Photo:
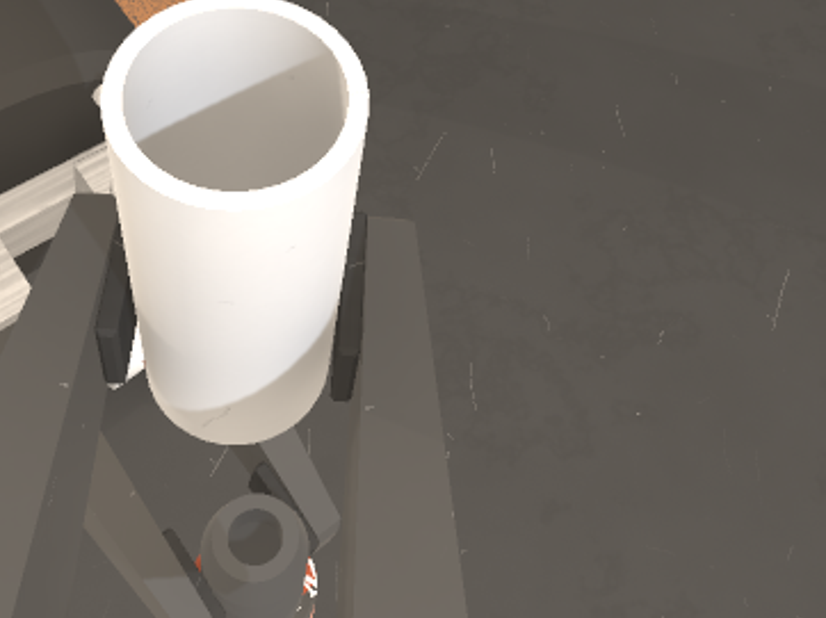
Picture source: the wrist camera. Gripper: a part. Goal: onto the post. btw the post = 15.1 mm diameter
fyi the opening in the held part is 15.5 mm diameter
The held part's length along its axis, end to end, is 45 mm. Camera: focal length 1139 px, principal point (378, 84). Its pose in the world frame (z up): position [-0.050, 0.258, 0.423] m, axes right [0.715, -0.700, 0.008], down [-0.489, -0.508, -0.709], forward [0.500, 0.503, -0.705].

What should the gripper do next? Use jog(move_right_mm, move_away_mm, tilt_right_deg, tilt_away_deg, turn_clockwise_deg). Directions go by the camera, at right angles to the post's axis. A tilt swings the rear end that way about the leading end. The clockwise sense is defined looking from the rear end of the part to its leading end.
jog(2.5, -0.6, 0, 4, 0)
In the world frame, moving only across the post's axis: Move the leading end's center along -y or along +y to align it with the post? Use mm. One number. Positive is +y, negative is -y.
-2
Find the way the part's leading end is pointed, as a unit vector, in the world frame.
[0.05, 0.17, -0.98]
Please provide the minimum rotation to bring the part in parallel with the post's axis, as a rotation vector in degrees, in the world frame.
[-3, 3, 0]
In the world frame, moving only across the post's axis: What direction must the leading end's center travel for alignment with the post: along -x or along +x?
+x
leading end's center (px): (238, 355)
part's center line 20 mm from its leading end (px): (237, 264)
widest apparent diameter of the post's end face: 90 px
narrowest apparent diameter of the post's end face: 86 px
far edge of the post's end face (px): (256, 493)
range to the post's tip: 16.6 cm
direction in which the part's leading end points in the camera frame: [-0.10, 0.59, 0.80]
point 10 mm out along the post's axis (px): (256, 510)
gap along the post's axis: 52 mm
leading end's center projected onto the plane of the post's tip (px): (236, 532)
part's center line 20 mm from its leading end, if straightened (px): (239, 250)
